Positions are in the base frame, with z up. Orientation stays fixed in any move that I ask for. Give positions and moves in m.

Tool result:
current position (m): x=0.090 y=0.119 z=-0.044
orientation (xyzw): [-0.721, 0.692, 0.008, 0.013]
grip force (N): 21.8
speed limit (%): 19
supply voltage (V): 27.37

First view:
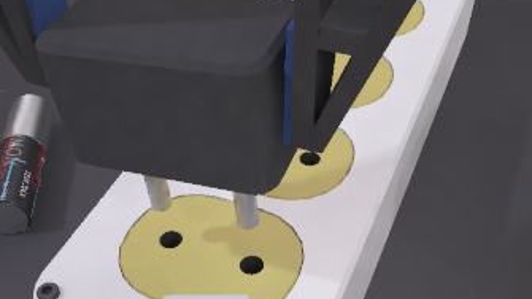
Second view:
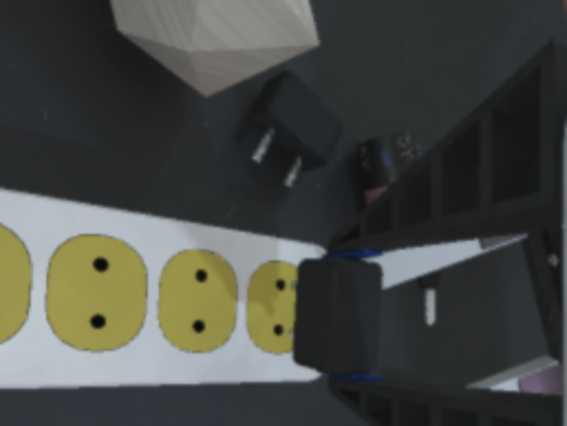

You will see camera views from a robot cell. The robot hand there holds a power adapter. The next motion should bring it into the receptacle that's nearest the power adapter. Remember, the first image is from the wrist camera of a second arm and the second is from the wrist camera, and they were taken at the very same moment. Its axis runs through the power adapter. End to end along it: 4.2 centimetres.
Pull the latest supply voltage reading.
27.37 V
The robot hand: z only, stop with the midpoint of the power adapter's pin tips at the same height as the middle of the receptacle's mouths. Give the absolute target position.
x=0.090 y=0.119 z=-0.055
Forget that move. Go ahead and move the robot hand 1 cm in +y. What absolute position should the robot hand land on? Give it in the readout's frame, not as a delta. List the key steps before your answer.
Now at x=0.090 y=0.119 z=-0.044
Move by x=0.000 y=0.010 z=0.000
x: 0.090 + 0.000 = 0.090
y: 0.119 + 0.010 = 0.129
z: -0.044 + 0.000 = -0.044
So: x=0.090 y=0.129 z=-0.044
